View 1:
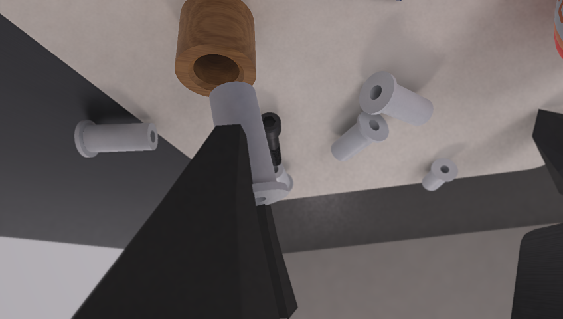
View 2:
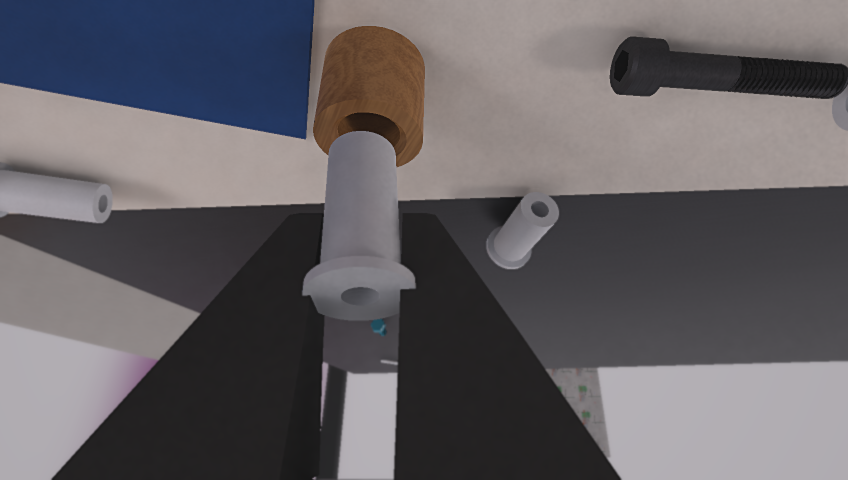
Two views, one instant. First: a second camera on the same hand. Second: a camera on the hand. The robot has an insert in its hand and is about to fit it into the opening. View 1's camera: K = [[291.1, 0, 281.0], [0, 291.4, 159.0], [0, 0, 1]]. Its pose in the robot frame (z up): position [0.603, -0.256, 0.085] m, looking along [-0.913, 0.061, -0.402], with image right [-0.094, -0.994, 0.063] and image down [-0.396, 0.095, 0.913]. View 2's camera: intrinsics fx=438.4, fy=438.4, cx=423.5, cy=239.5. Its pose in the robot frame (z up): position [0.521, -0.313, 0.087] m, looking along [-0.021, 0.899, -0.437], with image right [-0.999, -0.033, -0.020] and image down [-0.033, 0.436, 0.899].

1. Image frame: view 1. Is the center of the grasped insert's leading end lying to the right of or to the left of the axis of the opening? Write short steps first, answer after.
Tip at x=232, y=95, opening at x=216, y=74
Gap along the axis ≈ 9.0 mm
Pushed straight in, it lands at x=232, y=72
Its miss has a component of 16.3 px right
Scale that way ≈ 3.25 px/mm
Offset = 16.3 / 3.25 = 5.0 mm
Answer: right
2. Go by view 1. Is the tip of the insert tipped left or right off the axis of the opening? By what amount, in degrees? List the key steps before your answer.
Tip at x=232, y=95
10 mm back along its center line: x=238, y=124
If it were straight, that would be at x=232, y=124
The difference has a component of 6.2 px right
At about 3.5 px/mm, that's 6.2 / 3.5 = 1.8 mm
Its back end leans asin(1.8 / 10) = 10° that way, so its tip points left
Answer: 10 degrees left
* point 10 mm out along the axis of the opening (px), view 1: x=215, y=100
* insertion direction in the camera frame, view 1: [-0.06, -0.91, 0.40]
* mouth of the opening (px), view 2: x=368, y=138
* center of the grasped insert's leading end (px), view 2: x=362, y=156
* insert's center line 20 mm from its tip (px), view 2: x=361, y=233
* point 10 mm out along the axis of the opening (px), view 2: x=365, y=175
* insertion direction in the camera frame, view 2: [0.02, -0.90, 0.44]
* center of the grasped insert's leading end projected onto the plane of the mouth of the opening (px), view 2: x=365, y=123
